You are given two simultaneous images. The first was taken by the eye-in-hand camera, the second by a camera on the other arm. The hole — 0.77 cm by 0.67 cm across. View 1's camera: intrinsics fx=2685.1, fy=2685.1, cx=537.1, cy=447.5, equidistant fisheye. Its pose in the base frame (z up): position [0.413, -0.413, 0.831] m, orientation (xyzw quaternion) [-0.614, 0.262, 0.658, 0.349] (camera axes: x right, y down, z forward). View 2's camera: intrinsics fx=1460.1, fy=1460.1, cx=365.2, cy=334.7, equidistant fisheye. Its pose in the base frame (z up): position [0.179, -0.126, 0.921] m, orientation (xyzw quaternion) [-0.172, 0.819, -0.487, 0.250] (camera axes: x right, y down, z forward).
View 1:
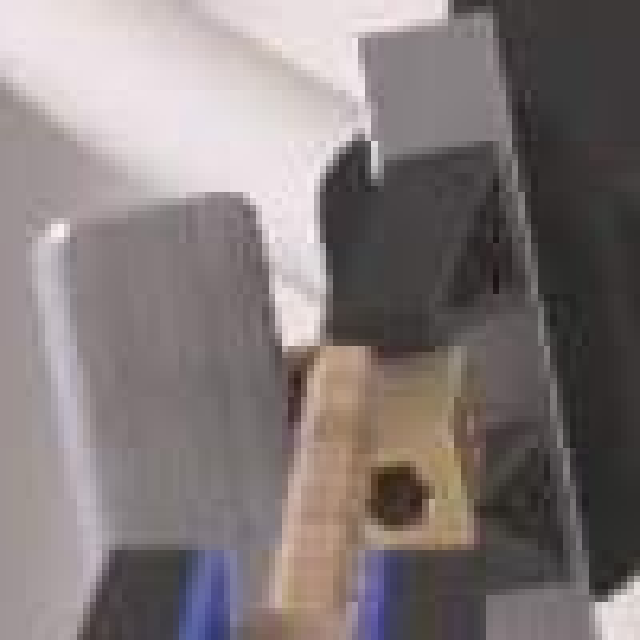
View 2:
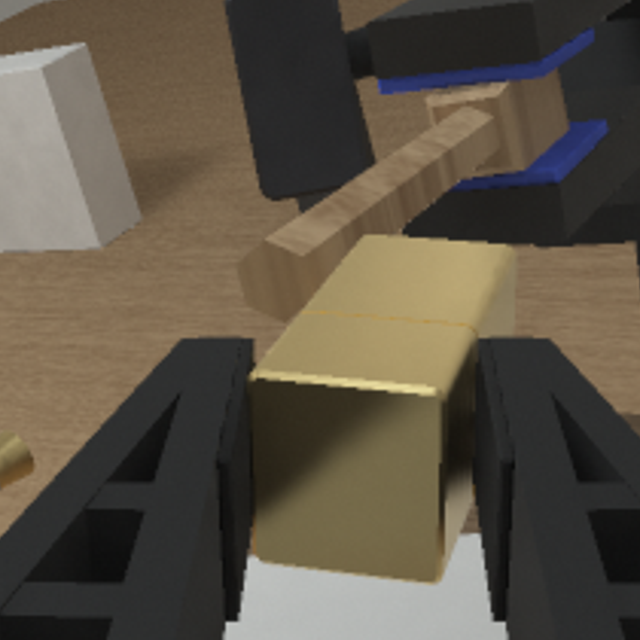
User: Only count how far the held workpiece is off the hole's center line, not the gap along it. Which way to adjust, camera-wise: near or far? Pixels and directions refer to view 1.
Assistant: Far.

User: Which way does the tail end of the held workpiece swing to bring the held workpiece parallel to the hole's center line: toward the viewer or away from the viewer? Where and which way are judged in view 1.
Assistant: toward

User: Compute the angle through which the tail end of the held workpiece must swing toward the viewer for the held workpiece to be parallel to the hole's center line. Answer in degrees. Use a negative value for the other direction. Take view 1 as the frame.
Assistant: 7

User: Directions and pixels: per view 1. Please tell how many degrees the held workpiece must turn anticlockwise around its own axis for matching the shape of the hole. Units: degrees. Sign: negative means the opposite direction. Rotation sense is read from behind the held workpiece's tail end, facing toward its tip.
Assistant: 14

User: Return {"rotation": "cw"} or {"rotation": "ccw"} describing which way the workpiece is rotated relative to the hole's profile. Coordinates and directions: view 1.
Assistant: {"rotation": "cw"}

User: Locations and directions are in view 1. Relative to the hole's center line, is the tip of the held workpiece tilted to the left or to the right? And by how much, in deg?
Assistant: left, 3°

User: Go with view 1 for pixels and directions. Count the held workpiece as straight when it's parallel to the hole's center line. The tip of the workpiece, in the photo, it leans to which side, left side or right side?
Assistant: left
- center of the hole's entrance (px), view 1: (394, 499)
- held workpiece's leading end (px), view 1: (347, 374)
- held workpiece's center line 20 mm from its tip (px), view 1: (333, 465)
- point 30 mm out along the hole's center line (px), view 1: (369, 614)
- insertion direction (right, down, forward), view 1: [0.02, -0.32, 0.95]
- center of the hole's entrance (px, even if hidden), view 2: (436, 319)
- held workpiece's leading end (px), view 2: (274, 281)
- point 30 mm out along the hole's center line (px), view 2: (495, 214)
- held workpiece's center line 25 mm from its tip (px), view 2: (381, 202)
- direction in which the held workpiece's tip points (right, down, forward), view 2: [-0.36, 0.34, -0.87]
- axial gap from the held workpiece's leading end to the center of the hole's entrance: 0.6 mm
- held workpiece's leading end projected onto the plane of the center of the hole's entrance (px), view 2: (272, 284)
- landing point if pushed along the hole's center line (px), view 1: (348, 372)
